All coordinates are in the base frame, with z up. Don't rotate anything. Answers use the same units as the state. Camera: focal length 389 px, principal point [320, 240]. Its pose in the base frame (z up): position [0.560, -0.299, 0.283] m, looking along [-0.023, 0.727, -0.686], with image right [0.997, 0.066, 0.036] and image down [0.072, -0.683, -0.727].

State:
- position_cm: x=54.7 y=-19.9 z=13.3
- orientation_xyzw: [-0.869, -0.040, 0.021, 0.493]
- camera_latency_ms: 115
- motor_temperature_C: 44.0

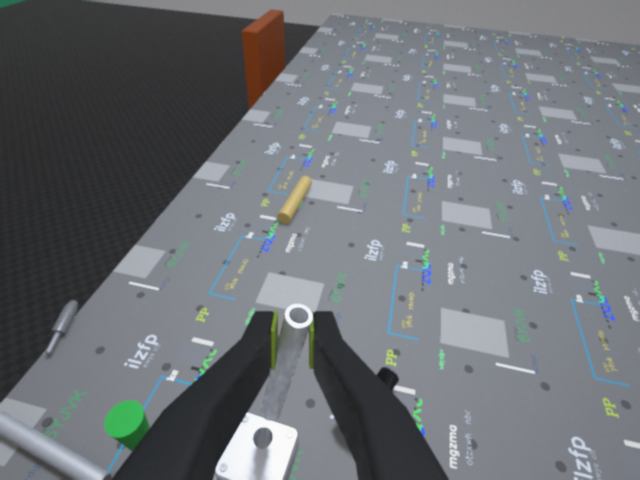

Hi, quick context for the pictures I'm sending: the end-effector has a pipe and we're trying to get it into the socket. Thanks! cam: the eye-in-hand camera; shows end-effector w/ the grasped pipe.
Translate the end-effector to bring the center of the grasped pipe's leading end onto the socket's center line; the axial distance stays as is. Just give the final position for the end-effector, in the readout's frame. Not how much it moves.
x=54.1 y=-20.1 z=13.3
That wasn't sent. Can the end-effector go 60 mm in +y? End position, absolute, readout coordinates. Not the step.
x=54.7 y=-13.9 z=13.3
